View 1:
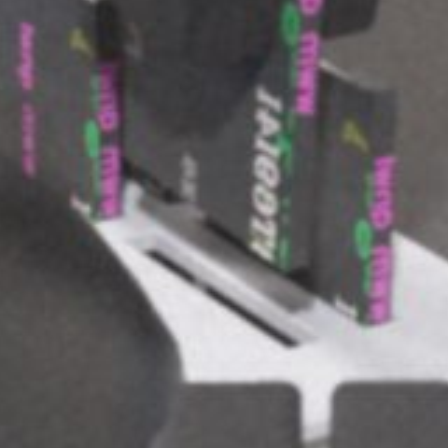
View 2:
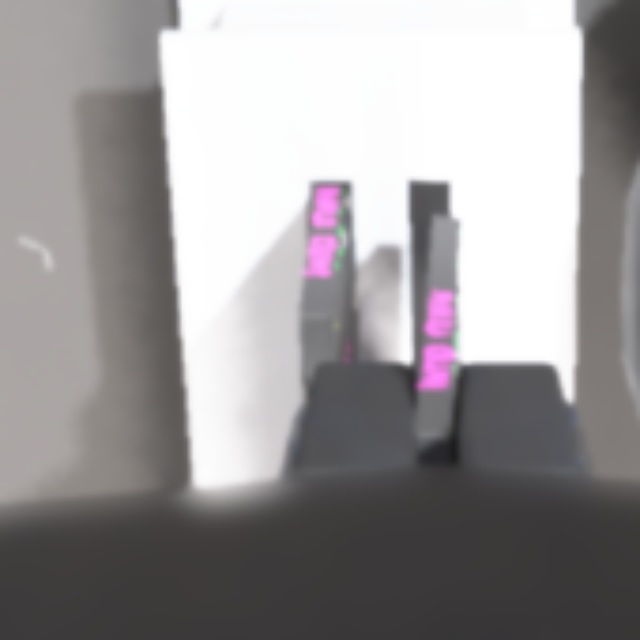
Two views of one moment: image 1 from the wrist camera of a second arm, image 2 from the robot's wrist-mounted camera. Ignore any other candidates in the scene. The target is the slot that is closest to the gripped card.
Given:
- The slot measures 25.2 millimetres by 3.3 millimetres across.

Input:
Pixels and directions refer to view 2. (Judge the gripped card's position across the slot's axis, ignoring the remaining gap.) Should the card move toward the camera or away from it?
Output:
away
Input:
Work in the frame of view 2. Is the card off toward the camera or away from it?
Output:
toward
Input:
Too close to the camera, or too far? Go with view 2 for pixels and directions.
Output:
Too close.
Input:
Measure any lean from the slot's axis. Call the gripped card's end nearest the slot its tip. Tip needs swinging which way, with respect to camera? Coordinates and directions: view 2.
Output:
Toward the camera.
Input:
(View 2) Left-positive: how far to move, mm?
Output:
1.3 mm
